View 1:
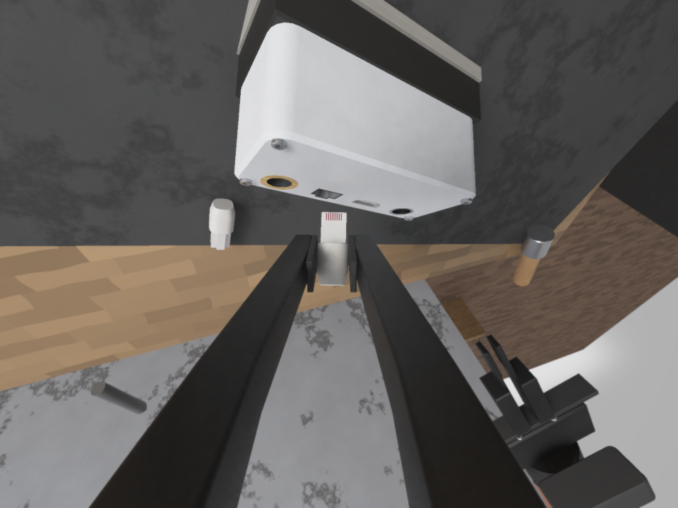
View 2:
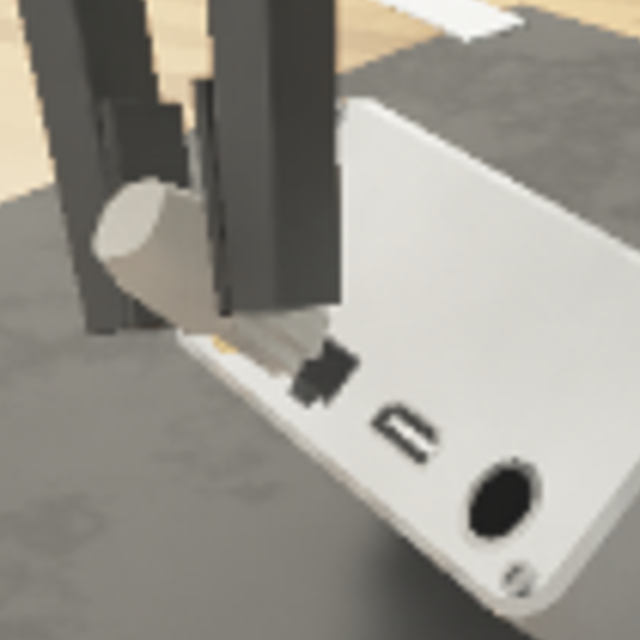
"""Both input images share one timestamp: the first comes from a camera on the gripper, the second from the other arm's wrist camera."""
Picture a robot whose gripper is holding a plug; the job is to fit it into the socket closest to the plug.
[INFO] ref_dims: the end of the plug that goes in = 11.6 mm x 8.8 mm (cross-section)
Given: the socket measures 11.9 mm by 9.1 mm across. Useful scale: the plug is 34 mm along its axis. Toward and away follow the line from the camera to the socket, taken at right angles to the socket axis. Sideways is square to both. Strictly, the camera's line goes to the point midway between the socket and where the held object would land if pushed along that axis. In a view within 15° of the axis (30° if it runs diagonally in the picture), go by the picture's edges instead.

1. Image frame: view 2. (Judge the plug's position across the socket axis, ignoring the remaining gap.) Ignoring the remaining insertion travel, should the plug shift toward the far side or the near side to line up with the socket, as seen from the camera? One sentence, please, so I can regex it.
It should shift toward the far side.
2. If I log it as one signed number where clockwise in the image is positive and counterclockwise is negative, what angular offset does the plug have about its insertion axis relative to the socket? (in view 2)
-32°
